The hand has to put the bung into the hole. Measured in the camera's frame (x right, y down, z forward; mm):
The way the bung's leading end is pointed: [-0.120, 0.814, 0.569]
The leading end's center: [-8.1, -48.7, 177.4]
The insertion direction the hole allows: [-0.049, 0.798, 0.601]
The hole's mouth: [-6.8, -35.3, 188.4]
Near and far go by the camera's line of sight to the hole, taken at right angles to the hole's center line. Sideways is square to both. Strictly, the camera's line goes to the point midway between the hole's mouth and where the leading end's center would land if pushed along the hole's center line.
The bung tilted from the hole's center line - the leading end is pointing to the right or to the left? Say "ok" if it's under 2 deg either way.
left
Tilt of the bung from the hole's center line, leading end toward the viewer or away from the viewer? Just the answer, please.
toward
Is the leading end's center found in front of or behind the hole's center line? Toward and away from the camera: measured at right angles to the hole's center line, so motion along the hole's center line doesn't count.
in front
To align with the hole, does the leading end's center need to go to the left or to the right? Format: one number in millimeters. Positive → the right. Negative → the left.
2
